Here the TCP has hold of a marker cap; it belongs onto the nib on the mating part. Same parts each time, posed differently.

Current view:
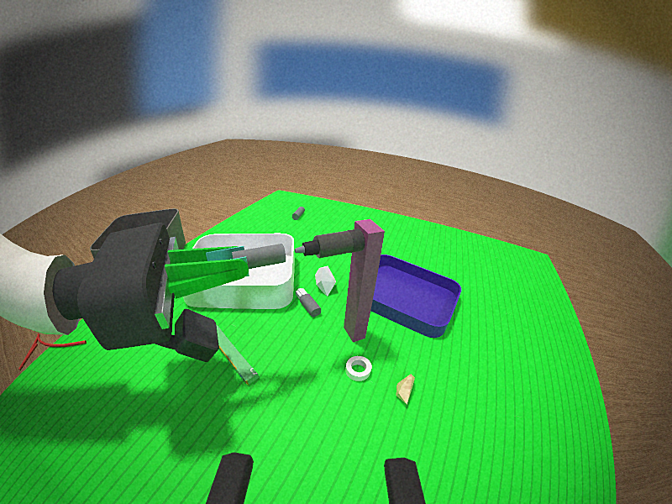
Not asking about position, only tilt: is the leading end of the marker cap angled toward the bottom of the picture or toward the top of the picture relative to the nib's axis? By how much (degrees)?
0 degrees

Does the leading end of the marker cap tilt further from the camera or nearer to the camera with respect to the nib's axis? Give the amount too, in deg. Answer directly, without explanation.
0 degrees

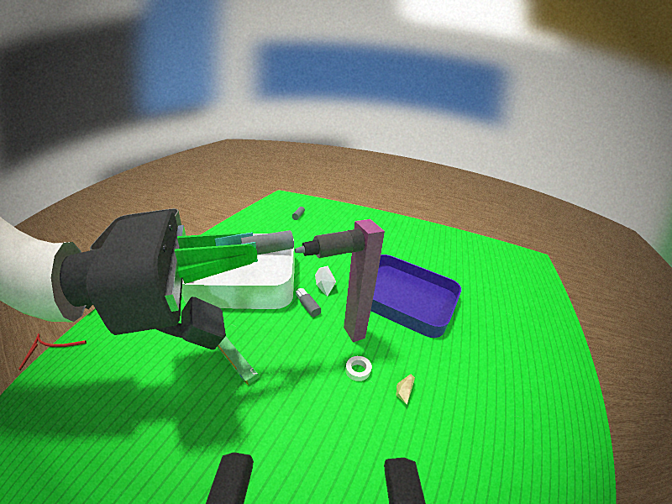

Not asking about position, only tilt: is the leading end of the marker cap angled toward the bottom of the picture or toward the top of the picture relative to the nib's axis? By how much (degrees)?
0 degrees

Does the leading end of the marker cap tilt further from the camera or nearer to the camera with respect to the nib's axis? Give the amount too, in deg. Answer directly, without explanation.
0 degrees

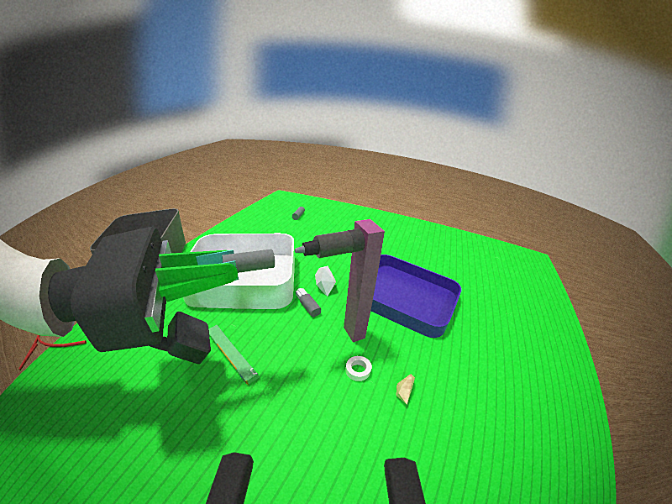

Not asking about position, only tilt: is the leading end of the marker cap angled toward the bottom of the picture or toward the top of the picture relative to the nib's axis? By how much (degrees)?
Down, 3 degrees

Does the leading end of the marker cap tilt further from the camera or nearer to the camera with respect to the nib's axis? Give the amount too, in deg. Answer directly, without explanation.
Further, 5 degrees

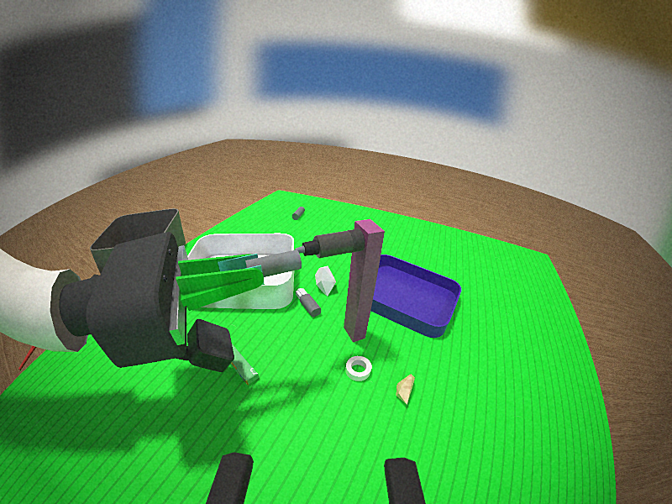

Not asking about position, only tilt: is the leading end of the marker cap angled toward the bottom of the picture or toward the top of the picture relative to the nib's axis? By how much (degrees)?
Up, 2 degrees

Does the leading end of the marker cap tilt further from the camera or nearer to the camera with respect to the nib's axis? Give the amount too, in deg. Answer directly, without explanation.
Nearer, 1 degree

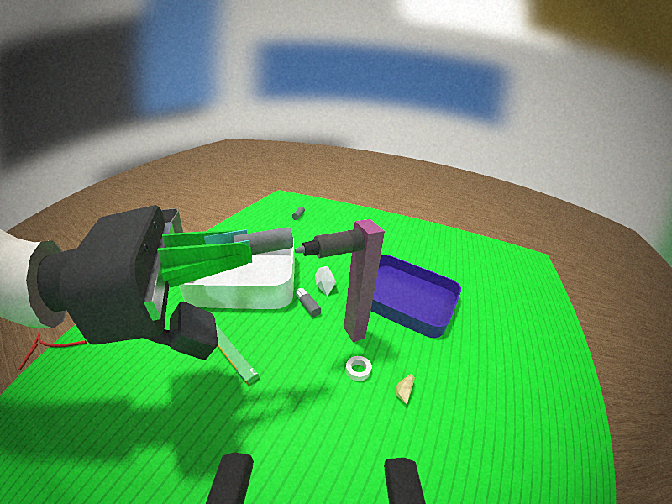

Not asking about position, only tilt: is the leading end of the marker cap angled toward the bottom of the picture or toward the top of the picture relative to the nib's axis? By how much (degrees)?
0 degrees

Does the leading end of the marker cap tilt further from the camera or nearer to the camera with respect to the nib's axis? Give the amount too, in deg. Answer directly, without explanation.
0 degrees

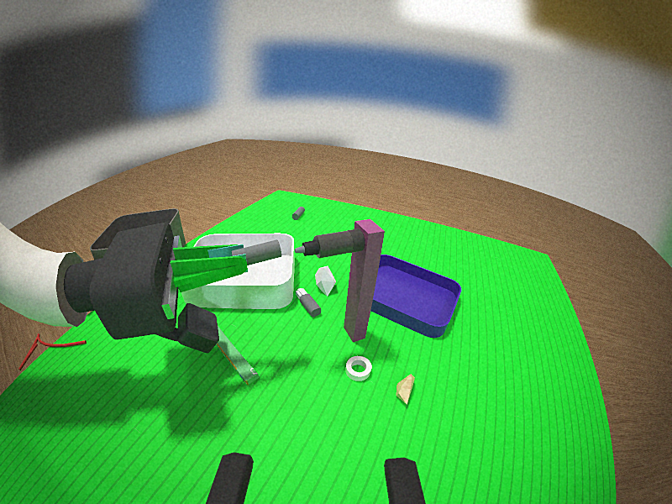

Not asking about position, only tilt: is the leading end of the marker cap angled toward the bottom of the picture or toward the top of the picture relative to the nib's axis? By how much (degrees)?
Up, 4 degrees

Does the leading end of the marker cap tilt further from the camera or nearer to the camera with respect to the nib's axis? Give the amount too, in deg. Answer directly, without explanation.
Nearer, 3 degrees

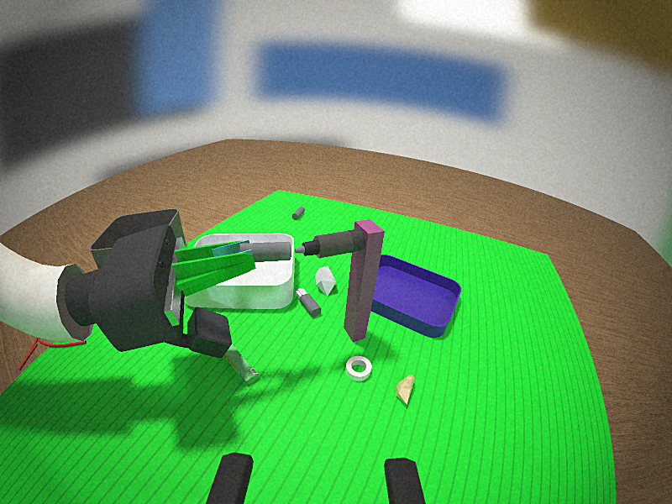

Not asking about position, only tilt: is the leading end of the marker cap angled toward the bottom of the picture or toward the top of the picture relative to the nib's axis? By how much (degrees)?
Down, 7 degrees

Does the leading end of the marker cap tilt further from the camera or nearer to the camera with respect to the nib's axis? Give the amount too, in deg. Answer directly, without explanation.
Further, 4 degrees
